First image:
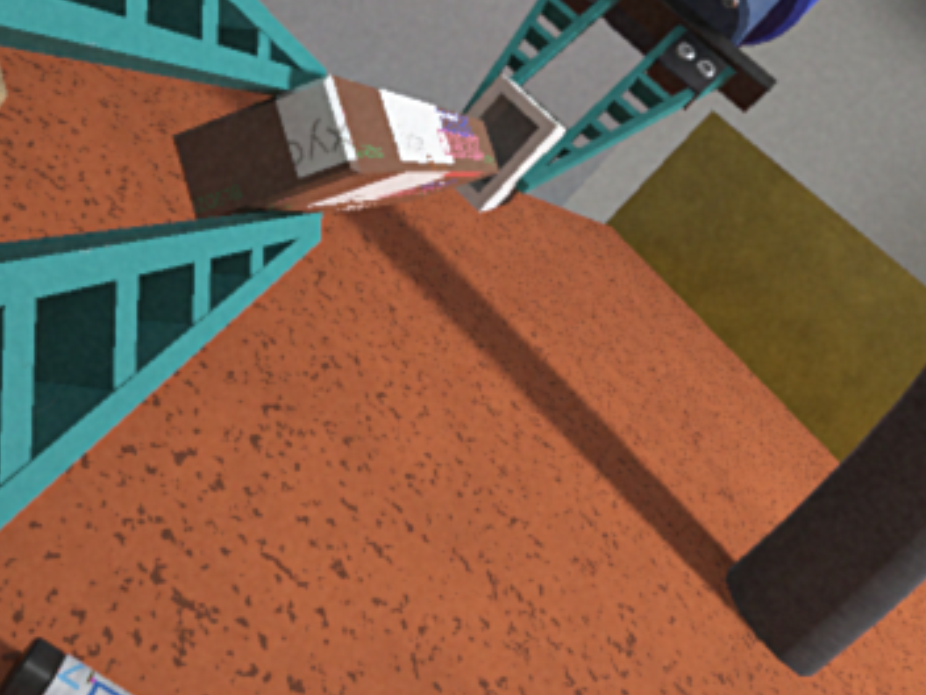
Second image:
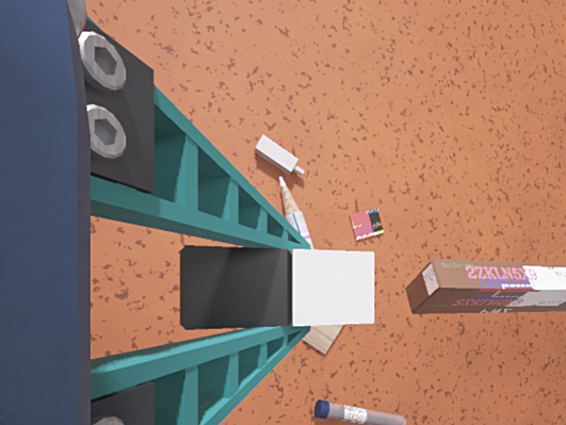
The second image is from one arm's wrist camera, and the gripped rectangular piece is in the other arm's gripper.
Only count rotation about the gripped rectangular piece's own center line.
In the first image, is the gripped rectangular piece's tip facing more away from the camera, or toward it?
away
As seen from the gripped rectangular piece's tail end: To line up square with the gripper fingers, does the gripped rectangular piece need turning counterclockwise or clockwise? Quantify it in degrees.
clockwise, 20°
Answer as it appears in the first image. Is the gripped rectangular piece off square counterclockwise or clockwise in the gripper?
counterclockwise
